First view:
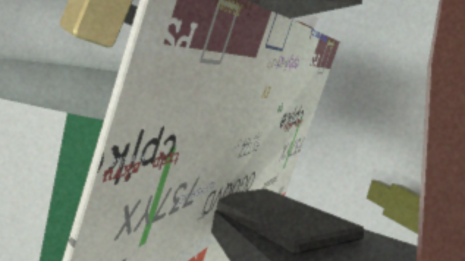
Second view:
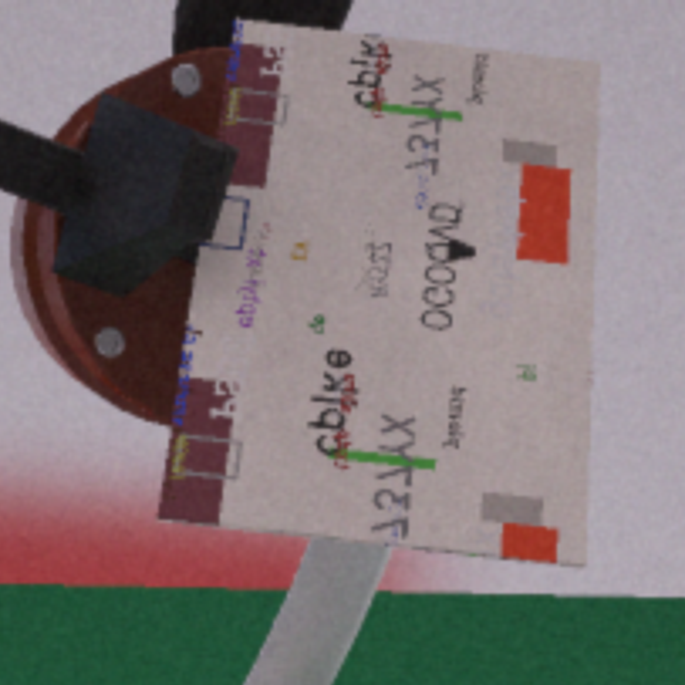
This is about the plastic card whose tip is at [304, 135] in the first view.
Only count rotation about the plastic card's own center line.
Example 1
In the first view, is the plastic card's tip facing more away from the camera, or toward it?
away

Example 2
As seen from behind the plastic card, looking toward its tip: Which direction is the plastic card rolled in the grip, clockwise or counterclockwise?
clockwise

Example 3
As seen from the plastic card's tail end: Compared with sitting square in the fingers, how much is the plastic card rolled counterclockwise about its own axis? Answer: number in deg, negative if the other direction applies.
-20
